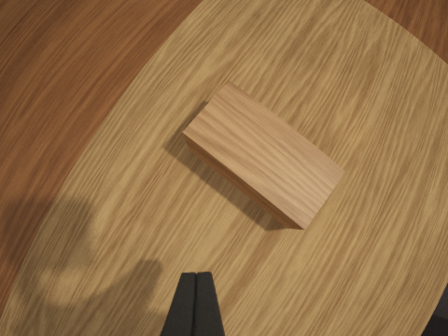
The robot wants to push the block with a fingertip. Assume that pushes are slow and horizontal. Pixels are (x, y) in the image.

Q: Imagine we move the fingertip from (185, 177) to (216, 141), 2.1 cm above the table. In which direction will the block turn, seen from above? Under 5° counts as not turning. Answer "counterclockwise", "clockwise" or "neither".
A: clockwise
